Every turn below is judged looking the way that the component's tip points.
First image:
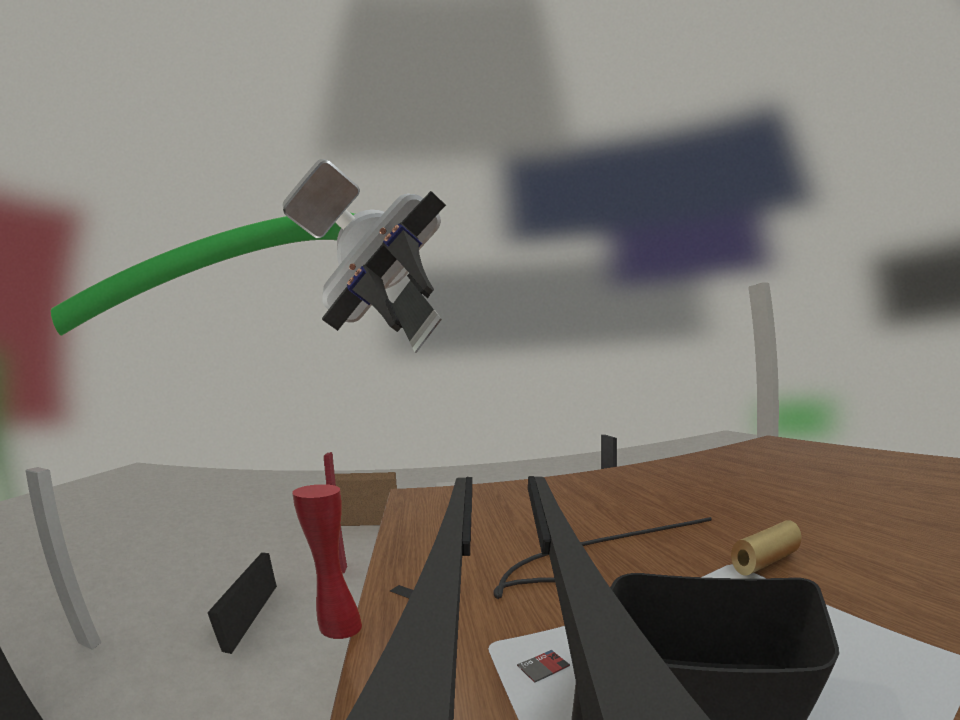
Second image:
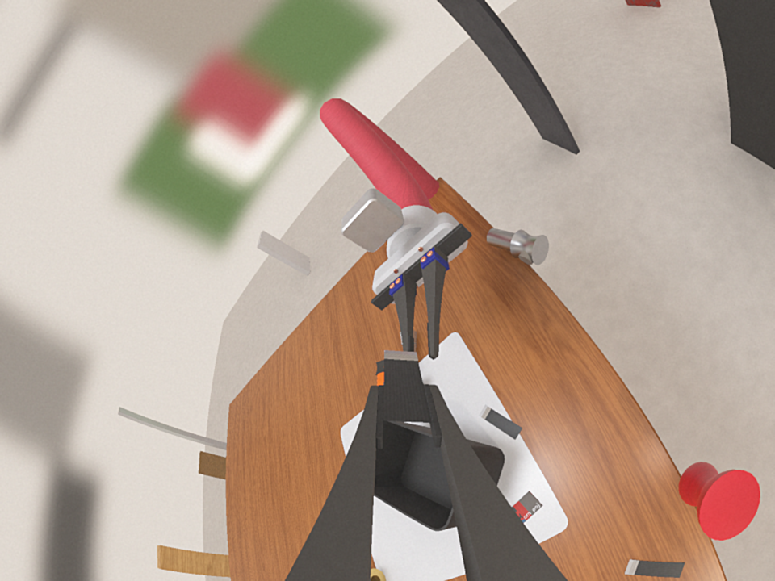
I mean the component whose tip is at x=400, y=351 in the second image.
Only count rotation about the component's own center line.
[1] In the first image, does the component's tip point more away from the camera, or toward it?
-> toward
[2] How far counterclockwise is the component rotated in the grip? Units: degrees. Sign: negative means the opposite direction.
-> -4
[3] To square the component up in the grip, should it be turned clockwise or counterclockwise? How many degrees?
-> counterclockwise, 4°
